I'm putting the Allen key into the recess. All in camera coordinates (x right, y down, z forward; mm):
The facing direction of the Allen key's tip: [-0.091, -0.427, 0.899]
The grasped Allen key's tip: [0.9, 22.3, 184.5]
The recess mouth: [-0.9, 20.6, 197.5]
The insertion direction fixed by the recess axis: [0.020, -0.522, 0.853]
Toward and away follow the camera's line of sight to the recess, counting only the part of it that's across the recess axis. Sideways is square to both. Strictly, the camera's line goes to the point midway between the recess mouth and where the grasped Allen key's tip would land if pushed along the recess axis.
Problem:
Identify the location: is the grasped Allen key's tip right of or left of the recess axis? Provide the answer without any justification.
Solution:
right
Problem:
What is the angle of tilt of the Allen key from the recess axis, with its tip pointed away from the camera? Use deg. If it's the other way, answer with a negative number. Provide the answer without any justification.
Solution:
6
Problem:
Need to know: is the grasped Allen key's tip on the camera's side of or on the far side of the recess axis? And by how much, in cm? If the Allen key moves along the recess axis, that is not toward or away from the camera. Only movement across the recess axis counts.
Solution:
camera's side, 0.54 cm
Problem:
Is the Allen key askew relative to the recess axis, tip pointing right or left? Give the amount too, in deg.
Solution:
left, 6 deg
